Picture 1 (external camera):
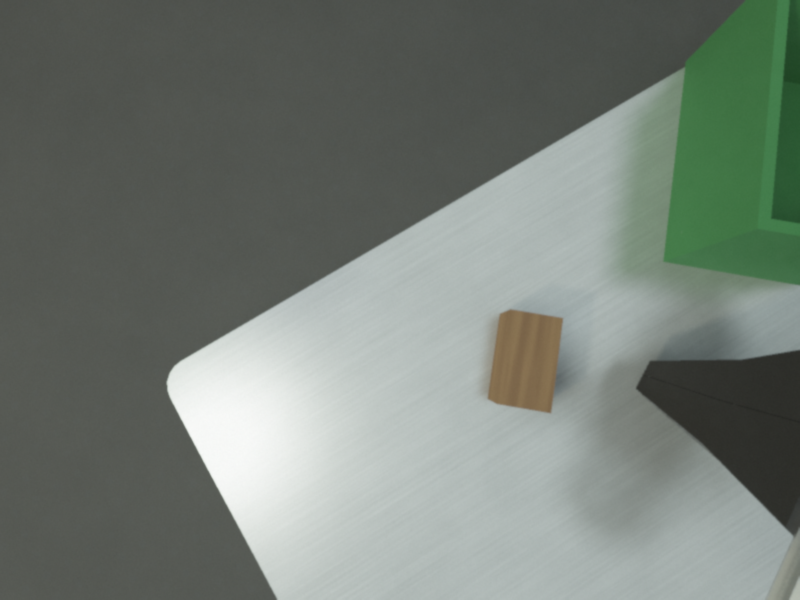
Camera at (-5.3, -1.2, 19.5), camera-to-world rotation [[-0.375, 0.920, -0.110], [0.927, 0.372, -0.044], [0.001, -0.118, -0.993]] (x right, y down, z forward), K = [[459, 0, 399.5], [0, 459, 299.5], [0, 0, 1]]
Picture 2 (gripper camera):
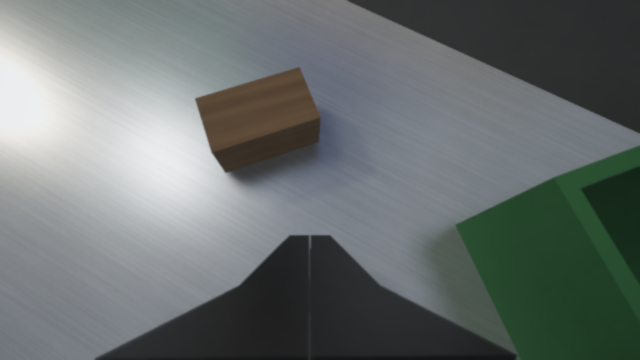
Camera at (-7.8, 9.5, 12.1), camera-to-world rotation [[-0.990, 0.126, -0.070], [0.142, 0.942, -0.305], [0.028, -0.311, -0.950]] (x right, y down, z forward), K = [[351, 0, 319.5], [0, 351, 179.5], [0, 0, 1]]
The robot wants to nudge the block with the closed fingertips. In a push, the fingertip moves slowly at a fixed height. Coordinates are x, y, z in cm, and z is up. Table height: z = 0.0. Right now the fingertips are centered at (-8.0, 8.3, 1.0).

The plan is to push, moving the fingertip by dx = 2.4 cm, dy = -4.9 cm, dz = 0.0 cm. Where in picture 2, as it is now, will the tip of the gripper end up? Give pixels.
(222, 122)

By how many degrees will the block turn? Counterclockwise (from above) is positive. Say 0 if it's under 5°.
-47
